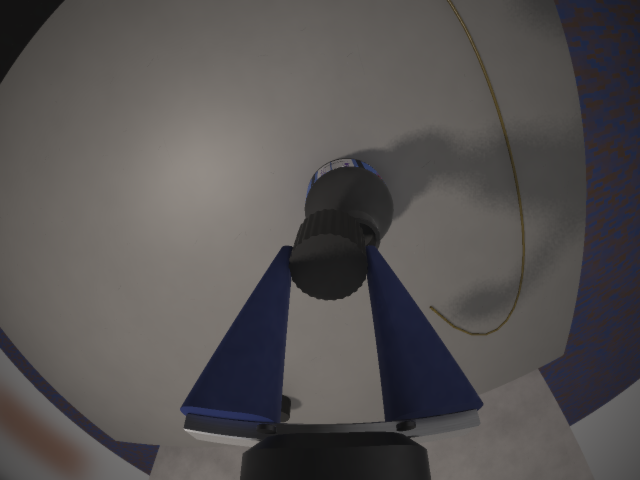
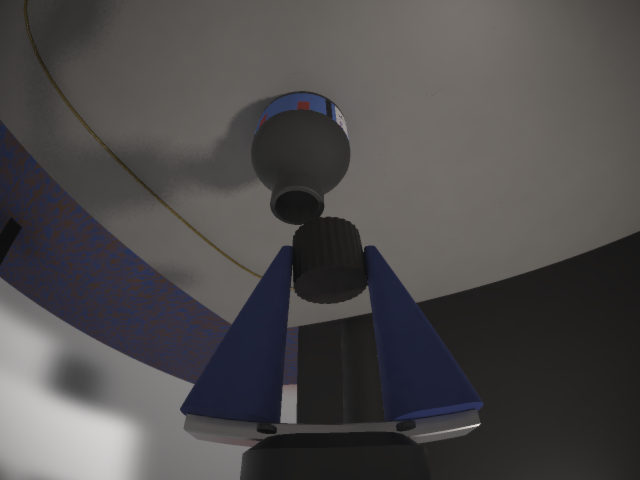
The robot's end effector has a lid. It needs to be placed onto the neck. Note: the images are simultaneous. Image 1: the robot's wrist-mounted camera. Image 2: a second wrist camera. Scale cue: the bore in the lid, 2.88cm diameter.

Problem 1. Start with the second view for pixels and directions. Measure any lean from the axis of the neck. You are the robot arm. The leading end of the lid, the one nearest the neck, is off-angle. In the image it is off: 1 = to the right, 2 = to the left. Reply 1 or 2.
2
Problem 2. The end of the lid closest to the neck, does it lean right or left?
It leans left.
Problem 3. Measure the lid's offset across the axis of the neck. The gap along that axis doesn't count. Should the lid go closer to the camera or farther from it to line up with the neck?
Closer
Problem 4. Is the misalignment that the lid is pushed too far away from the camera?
Yes
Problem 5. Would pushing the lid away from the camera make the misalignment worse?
Yes
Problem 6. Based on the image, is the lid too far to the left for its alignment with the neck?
No
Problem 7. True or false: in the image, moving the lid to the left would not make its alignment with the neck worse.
True
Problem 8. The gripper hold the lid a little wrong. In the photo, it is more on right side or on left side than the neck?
Right side
